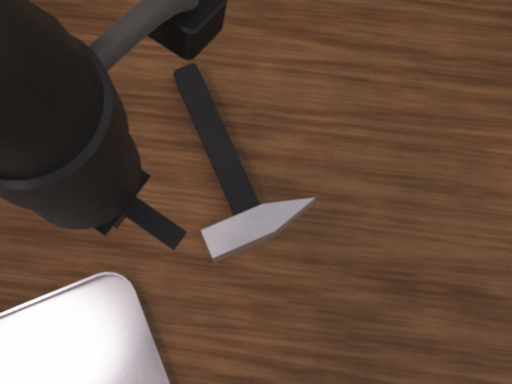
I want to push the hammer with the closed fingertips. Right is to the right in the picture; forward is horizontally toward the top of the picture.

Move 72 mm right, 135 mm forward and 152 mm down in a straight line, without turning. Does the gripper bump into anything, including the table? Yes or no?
No
